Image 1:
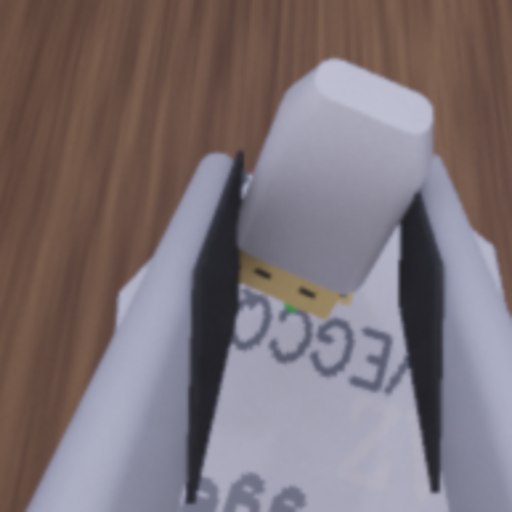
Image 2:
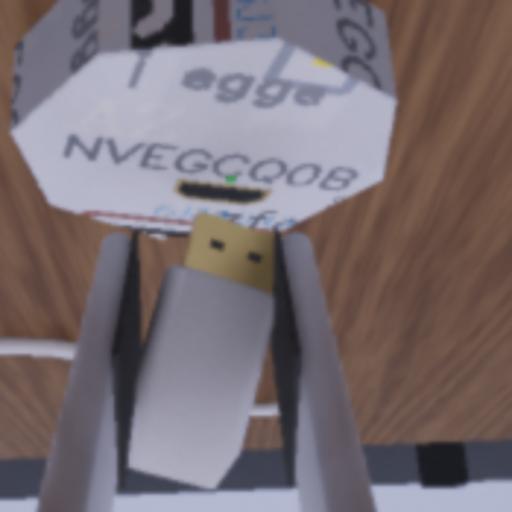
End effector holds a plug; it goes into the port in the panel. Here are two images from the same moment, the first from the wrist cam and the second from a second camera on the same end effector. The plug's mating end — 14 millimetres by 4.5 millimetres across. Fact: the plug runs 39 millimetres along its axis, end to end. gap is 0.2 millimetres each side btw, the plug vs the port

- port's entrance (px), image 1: (304, 267)
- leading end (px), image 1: (282, 285)
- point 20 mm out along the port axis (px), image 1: (297, 215)
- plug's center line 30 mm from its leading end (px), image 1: (349, 147)
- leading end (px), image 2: (238, 226)
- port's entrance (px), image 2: (220, 193)
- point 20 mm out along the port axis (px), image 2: (226, 308)
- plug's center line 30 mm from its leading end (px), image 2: (186, 417)
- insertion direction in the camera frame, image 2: [-0.04, -0.92, 0.38]
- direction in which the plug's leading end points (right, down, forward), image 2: [0.26, -0.95, 0.16]
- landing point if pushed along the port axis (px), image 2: (235, 178)
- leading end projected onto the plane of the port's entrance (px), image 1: (286, 303)
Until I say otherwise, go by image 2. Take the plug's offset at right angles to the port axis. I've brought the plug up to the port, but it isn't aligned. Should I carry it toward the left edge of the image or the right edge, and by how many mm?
The left edge, 3 mm
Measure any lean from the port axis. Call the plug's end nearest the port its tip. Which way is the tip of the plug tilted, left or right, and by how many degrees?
Right, 18 degrees
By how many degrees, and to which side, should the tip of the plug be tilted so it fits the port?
18° to the left
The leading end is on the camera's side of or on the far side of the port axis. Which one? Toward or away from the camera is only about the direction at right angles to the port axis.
camera's side
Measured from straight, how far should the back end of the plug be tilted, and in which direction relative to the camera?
12°, toward the camera
